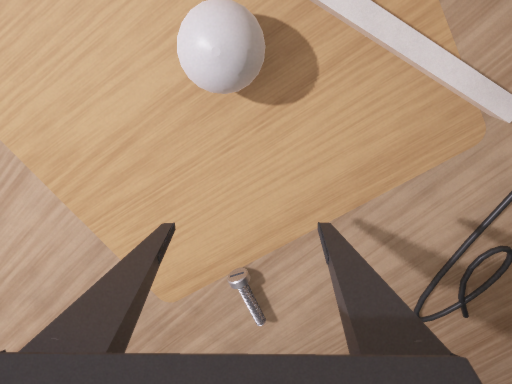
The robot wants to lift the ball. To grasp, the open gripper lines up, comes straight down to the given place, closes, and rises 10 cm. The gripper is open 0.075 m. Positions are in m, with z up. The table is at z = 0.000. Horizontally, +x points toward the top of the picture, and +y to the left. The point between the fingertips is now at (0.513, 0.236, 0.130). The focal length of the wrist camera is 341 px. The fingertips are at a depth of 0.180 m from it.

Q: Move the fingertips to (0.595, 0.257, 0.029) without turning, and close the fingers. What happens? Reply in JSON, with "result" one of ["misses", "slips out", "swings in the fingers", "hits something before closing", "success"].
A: {"result": "success"}

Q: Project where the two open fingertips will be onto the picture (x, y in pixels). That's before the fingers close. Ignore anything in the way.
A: (167, 46) and (276, 44)
